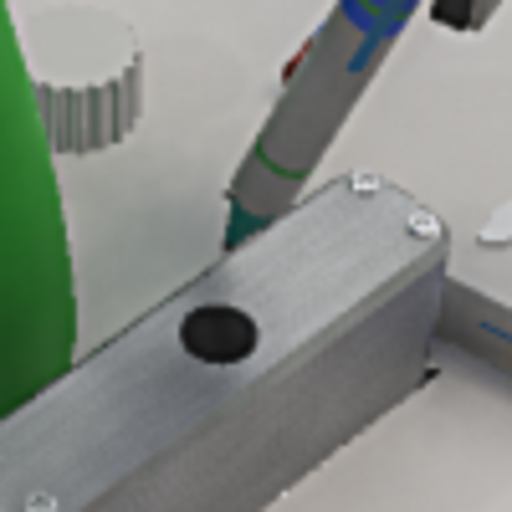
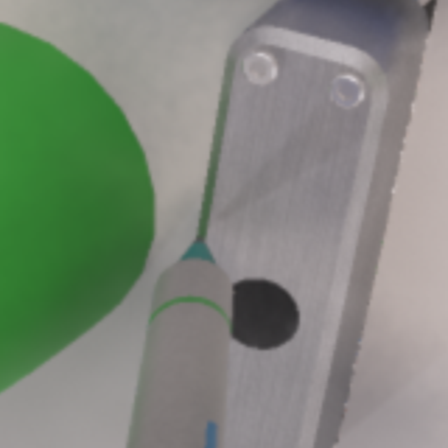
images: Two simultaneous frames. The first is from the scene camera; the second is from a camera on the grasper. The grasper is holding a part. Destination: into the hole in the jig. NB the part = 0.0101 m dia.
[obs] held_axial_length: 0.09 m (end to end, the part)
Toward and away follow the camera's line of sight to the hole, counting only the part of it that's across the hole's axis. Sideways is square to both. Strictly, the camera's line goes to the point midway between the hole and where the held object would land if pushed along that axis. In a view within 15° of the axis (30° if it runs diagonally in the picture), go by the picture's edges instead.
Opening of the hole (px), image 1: x=219, y=334
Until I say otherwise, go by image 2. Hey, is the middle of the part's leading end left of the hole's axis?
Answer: Yes
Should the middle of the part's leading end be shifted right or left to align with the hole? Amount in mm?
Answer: 13.4 mm right
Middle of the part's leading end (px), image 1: x=224, y=251
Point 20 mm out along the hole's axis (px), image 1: x=229, y=245
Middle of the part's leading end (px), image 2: x=199, y=239
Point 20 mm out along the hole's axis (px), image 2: x=214, y=386
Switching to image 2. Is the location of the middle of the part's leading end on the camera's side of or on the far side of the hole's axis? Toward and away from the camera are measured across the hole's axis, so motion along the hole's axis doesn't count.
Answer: Camera's side
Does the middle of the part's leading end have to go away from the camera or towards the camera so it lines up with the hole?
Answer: Away
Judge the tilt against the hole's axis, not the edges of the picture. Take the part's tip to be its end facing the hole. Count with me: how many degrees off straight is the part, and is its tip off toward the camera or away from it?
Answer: 10 degrees, away from the camera.
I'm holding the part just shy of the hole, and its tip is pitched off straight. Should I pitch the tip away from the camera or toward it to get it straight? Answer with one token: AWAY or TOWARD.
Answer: TOWARD
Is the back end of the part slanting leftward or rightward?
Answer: It slants rightward.
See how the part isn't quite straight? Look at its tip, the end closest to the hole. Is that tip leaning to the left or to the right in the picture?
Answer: Left
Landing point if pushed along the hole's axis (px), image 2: x=205, y=232
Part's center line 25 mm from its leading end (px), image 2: x=190, y=320
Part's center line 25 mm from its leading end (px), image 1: x=280, y=161
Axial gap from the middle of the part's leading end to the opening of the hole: 2.2 mm
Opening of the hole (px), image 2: x=259, y=314
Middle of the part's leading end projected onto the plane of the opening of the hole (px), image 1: x=223, y=260
